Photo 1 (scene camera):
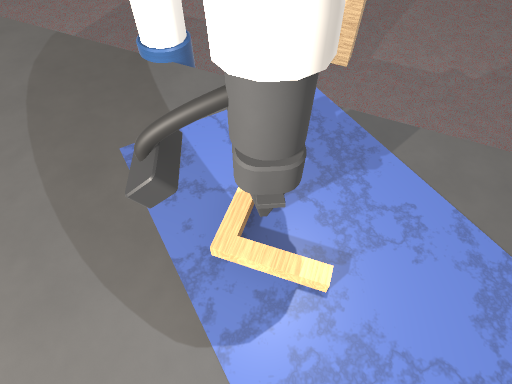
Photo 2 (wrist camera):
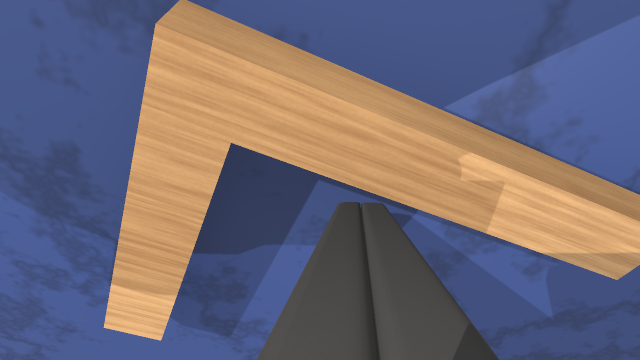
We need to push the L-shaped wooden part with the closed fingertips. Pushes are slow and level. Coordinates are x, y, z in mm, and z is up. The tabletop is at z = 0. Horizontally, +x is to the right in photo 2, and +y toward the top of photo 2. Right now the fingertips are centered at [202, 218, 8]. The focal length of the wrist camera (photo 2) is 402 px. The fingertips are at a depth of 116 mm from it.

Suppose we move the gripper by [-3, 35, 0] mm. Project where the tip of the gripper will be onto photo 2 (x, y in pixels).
[356, 102]

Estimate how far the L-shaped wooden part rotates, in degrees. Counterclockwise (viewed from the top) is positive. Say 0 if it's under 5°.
16

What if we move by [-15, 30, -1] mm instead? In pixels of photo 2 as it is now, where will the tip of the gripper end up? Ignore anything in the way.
[305, 118]
